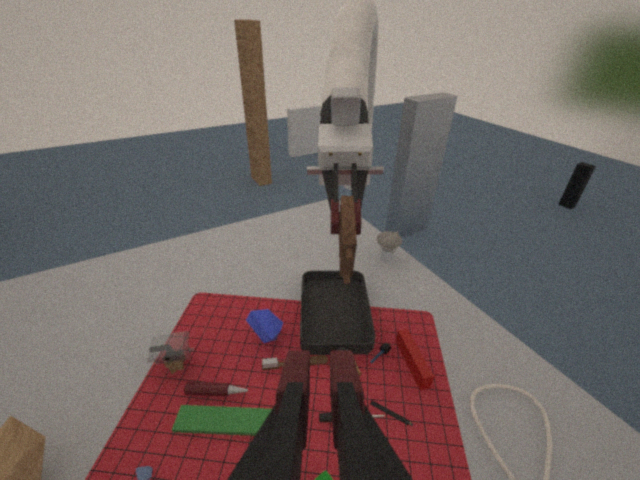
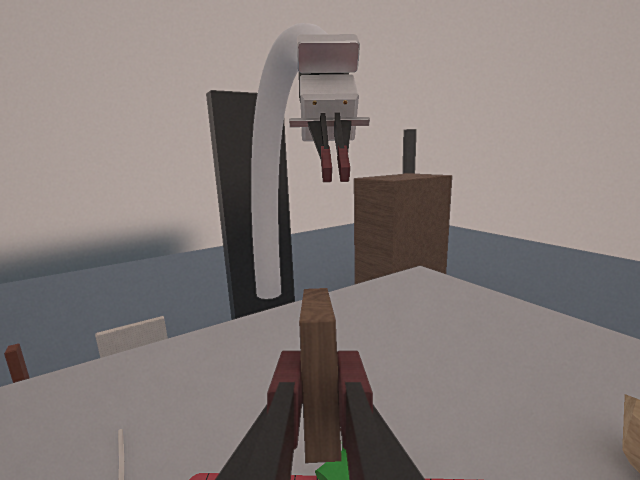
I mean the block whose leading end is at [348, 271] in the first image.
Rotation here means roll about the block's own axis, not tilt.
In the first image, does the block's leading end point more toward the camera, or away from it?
toward

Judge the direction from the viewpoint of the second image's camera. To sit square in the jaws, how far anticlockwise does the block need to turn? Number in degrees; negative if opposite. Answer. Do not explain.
-2

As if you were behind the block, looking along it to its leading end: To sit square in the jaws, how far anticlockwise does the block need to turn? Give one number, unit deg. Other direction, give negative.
-2
